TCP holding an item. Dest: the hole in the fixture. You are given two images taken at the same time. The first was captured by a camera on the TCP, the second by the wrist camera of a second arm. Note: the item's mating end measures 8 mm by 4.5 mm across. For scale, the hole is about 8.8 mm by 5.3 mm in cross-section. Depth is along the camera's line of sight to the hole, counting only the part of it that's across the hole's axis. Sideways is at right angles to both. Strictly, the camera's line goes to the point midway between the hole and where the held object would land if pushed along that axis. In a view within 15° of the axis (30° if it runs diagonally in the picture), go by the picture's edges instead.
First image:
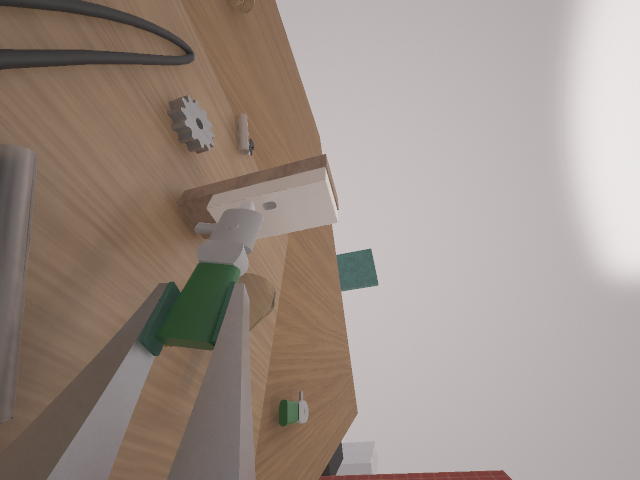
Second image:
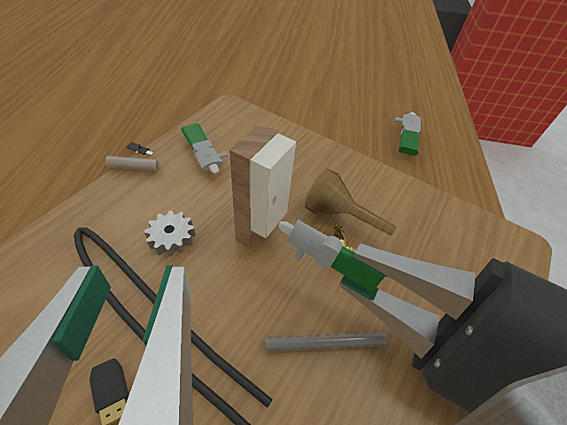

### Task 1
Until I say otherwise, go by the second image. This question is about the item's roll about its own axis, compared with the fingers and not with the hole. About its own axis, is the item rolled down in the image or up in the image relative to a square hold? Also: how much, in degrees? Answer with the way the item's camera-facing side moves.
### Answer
Down, 0.3°

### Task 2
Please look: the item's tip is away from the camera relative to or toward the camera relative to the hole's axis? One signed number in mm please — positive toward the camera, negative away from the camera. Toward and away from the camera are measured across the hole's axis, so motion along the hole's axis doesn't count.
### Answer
3.7

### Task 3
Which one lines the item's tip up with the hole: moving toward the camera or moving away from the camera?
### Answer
Away

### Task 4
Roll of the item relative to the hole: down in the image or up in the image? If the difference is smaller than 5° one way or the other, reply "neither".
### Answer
Up

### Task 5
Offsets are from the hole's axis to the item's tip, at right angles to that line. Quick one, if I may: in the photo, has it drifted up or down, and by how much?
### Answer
Down, 12.4 mm

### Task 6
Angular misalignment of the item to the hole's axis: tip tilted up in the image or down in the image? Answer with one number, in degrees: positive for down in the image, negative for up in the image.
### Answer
-2.0

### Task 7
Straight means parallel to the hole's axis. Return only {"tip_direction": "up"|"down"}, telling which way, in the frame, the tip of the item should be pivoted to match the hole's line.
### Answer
{"tip_direction": "down"}

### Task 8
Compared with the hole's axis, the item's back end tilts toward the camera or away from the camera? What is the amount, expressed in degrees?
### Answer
Away, 7.8°

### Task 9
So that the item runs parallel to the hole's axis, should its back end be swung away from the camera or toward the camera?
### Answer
Toward
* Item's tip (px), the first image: [249, 202]
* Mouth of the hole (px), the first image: [269, 205]
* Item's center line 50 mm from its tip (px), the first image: [212, 283]
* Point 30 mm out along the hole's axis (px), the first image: [260, 240]
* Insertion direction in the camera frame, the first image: [0.00, -0.68, 0.73]
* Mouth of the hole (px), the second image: [274, 200]
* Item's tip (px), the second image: [279, 223]
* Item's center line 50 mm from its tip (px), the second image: [345, 261]
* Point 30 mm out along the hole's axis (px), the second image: [312, 220]
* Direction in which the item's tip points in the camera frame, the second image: [-0.86, -0.49, 0.15]
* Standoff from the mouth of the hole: 12.2 mm
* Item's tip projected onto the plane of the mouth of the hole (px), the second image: [264, 215]
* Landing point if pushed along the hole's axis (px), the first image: [253, 190]

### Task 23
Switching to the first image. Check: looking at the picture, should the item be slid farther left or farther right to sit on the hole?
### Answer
Farther right

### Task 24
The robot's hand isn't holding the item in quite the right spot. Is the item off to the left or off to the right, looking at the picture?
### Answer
It's off to the left.
